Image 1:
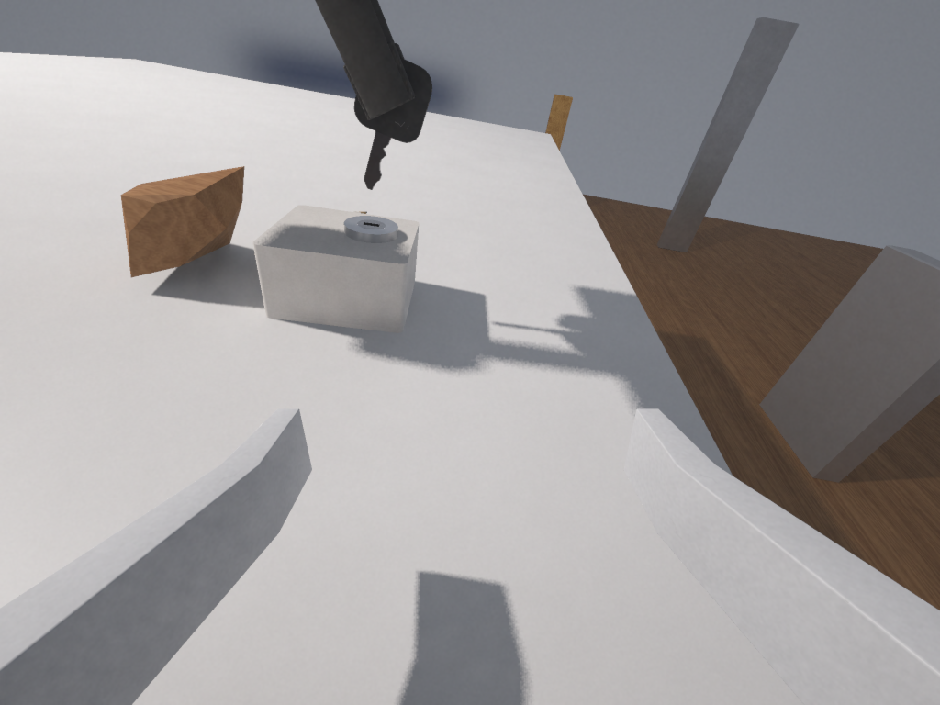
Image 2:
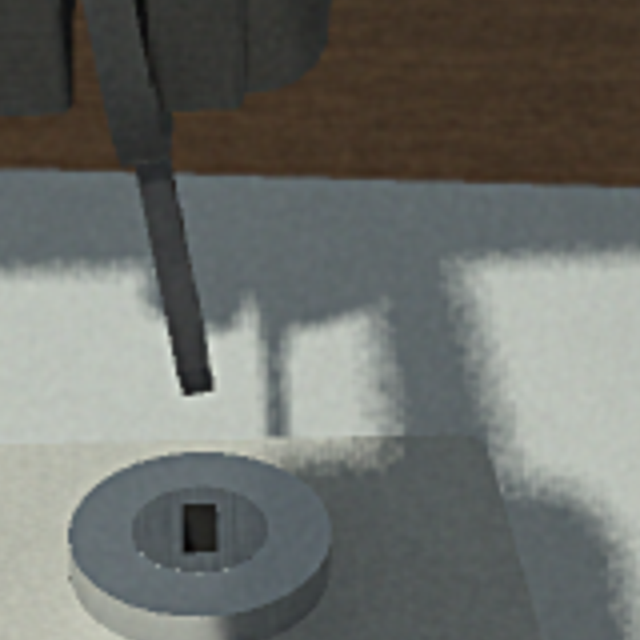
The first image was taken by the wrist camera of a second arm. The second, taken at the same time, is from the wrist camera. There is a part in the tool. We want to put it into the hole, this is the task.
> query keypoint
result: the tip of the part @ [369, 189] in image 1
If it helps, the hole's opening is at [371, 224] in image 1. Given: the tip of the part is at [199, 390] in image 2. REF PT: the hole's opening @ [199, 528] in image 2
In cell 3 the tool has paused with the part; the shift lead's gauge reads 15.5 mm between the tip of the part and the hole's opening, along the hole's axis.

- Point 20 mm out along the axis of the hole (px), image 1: [371, 178]
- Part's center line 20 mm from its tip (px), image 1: [382, 140]
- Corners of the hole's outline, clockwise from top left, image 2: [182, 505], [216, 504], [218, 552], [181, 553]
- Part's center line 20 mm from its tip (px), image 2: [154, 169]
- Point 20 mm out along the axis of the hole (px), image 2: [195, 342]
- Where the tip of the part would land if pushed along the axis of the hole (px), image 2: [202, 532]
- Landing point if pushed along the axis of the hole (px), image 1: [370, 224]

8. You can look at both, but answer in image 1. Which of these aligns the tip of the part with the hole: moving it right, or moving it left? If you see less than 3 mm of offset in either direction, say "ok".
ok

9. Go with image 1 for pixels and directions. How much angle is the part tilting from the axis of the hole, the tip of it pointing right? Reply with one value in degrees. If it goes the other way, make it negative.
-15

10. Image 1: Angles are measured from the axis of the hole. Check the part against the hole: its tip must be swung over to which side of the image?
Right

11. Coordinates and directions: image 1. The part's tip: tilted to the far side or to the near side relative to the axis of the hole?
Near side

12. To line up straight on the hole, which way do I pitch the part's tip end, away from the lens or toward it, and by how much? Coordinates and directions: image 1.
Away from the lens, 7°

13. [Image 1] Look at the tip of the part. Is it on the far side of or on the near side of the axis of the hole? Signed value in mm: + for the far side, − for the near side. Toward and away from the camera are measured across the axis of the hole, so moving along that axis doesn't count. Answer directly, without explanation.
-0.1

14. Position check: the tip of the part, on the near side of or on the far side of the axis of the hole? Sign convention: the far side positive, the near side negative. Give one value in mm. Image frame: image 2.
-0.6

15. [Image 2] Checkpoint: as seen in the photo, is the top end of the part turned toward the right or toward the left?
left
